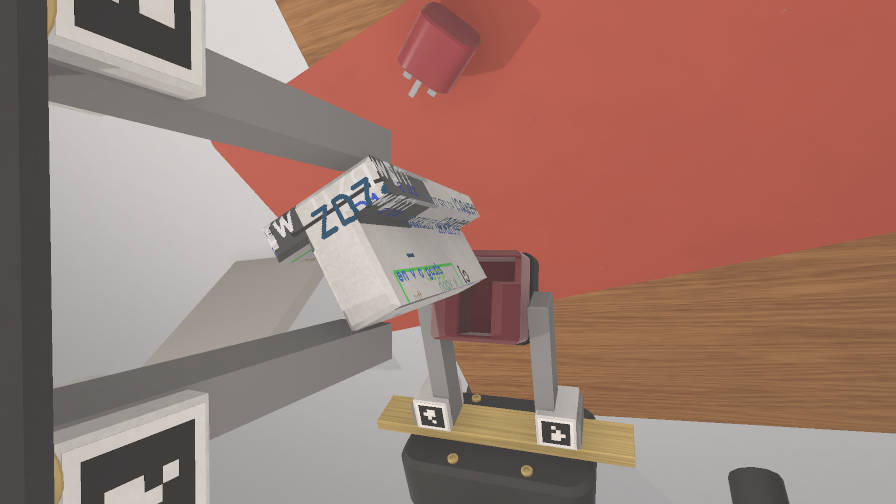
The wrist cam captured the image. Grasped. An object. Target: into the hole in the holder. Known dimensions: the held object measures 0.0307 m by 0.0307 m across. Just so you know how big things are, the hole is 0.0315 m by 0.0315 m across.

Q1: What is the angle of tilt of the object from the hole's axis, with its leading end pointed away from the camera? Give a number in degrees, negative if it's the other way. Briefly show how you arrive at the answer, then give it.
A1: If it were straight, the object would be seen about 21° from end-on
It's seen about 16° from end-on
Its rear end leans 21 - 16 = 5° towards the camera, so its leading end points away from the camera
Answer: 5
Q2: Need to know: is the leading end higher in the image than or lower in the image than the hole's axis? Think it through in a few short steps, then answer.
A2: Leading end at (454, 250), hole at (475, 295)
Gap along the axis ≈ 9.2 mm
Pushed straight in, it lands at (462, 253)
Its miss has a component of 37.5 px up in the image
Scale that way ≈ 2.46 px/mm
Offset = 37.5 / 2.46 = 15.2 mm
Answer: Higher
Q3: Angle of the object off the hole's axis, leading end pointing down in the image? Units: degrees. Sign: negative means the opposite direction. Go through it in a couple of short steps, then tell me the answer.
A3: Leading end at (454, 250)
50 mm back along its center line: (406, 252)
If it were straight, that would be at (398, 228)
The difference has a component of 21.6 px down in the image
At about 3.48 px/mm, that's 21.6 / 3.48 = 6.2 mm
Its rear end leans asin(6.2 / 50) = 7° that way, so its leading end points up in the image
Answer: -7
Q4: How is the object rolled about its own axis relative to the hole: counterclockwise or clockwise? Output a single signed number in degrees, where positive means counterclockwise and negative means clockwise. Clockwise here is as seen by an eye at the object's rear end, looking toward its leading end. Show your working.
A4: Across its leading end, its midline runs from (438, 219) to (472, 282)
Matched to the hole, that would run from (454, 214) to (455, 286)
So it's rolled about 29° counterclockwise
Answer: 29
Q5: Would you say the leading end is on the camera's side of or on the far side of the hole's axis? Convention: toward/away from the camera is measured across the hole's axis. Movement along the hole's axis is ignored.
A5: Far side
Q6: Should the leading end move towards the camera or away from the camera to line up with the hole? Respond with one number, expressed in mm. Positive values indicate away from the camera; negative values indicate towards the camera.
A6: -9.8
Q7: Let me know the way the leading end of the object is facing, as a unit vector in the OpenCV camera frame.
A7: [0.29, -0.01, 0.96]
